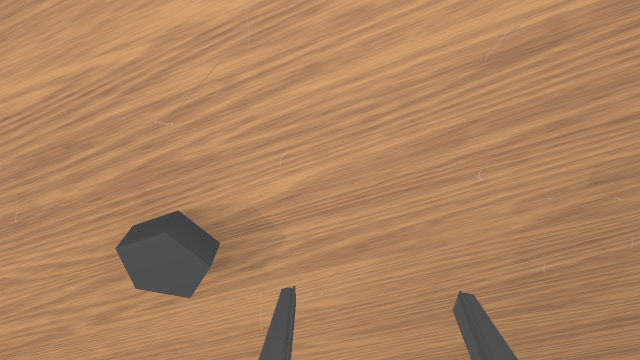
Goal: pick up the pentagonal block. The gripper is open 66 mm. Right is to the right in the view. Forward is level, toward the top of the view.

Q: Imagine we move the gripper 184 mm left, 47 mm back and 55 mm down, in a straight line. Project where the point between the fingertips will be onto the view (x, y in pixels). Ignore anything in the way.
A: (66, 273)

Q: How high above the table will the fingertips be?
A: 7 mm

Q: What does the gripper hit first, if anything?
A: The pentagonal block
